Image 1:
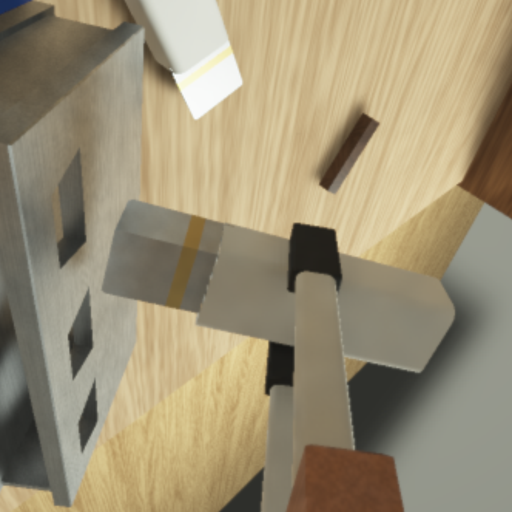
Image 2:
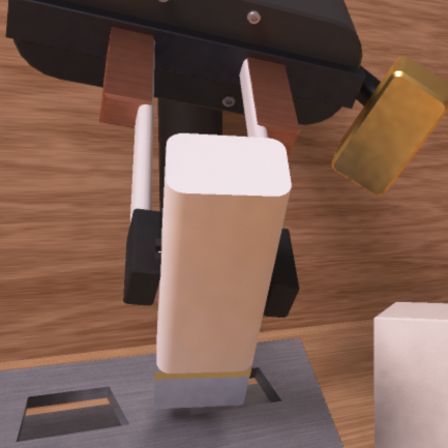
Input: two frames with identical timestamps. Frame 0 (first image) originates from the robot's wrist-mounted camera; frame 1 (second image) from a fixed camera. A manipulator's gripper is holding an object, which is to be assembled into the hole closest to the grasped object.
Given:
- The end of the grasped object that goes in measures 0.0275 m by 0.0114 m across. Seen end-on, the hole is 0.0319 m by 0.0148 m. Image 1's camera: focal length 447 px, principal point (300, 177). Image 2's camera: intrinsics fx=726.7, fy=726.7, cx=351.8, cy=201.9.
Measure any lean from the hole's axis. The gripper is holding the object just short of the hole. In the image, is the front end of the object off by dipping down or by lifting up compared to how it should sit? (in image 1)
up

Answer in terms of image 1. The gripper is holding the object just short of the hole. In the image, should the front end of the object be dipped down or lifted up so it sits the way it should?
down

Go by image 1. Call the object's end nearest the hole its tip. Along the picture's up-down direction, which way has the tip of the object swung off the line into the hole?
Upward

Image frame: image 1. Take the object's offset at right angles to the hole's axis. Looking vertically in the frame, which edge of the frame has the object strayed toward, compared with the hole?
The bottom edge

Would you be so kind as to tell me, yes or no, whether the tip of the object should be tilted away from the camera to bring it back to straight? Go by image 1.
Yes

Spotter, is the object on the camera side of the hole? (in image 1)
No
